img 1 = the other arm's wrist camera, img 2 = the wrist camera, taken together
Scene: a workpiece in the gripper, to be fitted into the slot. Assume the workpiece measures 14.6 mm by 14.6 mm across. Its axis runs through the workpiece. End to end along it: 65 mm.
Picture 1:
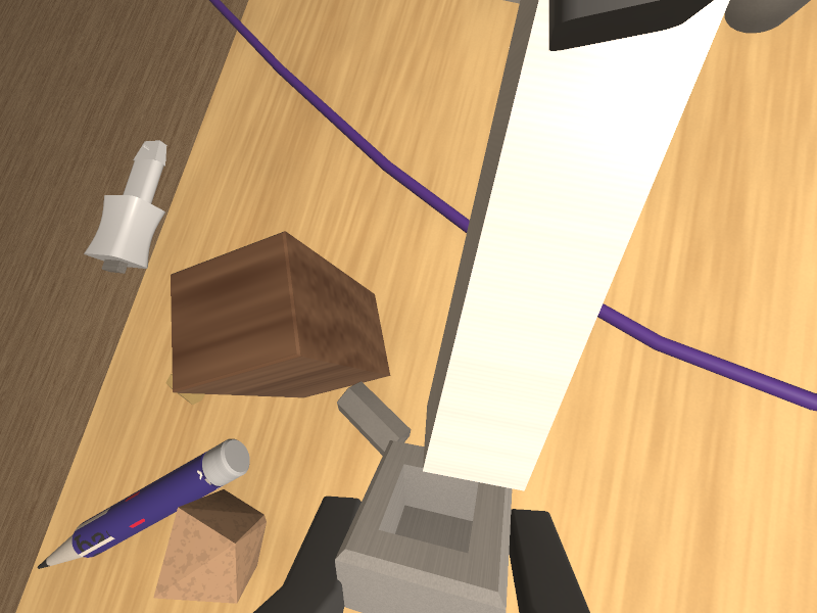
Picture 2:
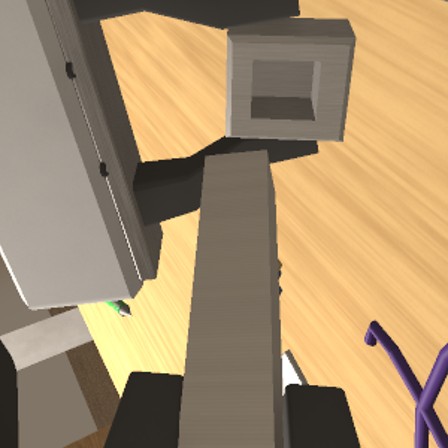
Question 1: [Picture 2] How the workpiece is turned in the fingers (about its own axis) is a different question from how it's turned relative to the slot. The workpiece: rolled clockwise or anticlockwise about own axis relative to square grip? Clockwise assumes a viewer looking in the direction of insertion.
Anticlockwise
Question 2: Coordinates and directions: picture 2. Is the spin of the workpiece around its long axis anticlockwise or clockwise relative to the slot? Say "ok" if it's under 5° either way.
Anticlockwise
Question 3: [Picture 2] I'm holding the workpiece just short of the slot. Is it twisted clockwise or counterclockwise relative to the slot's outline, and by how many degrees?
Counterclockwise, 11 degrees.
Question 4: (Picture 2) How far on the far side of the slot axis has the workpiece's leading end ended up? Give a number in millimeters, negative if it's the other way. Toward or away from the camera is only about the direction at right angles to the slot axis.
7.6
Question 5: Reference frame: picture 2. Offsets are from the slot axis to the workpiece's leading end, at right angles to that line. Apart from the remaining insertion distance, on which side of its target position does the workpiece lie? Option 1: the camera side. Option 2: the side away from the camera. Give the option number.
2
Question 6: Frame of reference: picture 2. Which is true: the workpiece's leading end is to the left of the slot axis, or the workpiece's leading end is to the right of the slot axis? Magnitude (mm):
Left, 11.9 mm
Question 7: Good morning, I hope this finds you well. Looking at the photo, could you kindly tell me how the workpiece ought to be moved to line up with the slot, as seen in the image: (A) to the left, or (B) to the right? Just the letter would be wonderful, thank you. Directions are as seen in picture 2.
B
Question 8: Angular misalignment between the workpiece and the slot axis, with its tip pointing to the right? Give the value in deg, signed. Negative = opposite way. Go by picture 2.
0
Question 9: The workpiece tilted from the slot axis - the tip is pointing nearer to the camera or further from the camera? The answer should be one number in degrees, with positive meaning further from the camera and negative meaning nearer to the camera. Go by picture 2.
-10
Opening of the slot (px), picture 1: [431, 503]
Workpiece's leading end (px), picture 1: [469, 444]
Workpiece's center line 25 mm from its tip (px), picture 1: [513, 303]
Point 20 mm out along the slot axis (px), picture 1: [432, 430]
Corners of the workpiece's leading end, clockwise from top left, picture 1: [426, 406], [508, 422], [523, 492], [422, 473]
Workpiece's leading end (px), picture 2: [241, 173]
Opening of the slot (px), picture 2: [284, 90]
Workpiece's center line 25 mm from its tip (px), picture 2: [238, 260]
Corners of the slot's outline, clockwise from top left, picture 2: [252, 59], [321, 61], [315, 120], [250, 118]
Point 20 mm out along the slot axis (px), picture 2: [288, 127]
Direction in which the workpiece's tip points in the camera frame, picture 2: [0.09, -0.61, 0.79]
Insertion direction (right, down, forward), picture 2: [0.10, -0.45, 0.89]
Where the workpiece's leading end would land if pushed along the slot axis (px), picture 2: [242, 116]
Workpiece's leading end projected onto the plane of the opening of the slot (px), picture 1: [462, 563]
